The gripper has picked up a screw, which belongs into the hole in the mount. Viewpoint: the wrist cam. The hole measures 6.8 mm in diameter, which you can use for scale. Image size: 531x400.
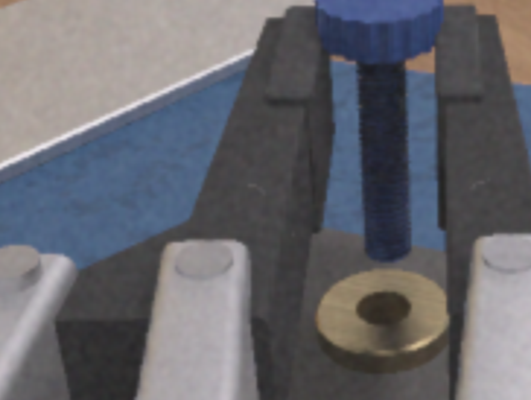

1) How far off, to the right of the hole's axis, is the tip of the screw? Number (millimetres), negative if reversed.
0.8

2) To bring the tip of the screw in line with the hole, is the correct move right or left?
left

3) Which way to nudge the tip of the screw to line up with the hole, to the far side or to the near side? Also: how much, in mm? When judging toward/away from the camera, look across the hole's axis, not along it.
6.7 mm to the near side

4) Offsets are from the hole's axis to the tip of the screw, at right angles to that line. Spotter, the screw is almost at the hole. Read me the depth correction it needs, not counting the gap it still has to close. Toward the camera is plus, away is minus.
+6.7 mm
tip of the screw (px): (387, 250)
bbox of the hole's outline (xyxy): [355, 291, 411, 325]
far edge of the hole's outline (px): (383, 291)
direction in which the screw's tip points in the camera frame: [-0.01, 0.88, 0.48]
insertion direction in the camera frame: [0.00, 0.87, 0.49]
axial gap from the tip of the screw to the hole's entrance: 3.8 mm
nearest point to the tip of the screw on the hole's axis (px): (382, 283)
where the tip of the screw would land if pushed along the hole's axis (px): (388, 275)
